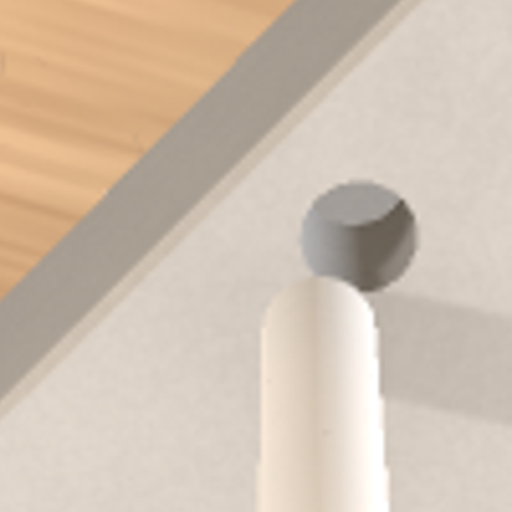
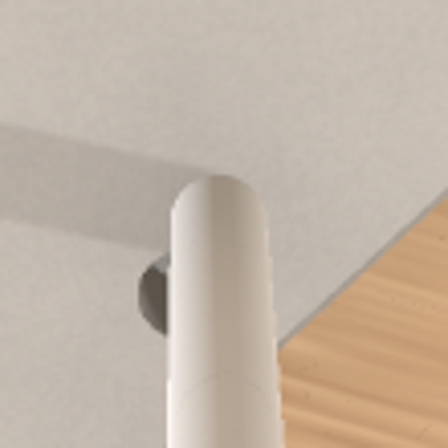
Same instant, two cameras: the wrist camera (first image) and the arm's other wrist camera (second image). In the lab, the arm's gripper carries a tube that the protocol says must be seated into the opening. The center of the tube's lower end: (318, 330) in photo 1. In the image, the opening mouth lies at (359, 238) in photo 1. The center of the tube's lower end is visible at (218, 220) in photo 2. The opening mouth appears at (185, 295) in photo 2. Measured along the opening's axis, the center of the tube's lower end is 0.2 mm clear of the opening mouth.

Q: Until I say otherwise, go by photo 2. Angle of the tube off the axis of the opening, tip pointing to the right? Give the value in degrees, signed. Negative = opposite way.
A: 0

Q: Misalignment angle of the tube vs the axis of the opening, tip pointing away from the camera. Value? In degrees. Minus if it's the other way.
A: 0

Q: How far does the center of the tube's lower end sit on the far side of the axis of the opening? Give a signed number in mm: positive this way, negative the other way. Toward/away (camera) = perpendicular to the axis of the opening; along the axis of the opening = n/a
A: -7.7
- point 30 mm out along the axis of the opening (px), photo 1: (370, 392)
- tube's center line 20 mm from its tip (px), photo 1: (321, 432)
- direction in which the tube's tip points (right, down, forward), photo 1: [0.02, -0.52, 0.85]
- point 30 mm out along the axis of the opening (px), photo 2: (183, 433)
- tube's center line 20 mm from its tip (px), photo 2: (221, 306)
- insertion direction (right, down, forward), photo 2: [0.03, -0.52, 0.86]
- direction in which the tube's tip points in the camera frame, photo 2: [0.02, -0.52, 0.85]
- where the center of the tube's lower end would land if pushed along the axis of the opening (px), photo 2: (218, 220)
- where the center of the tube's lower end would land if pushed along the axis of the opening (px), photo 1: (318, 329)

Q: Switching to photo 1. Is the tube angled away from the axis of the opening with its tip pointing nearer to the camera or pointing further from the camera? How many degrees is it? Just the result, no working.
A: 1° further
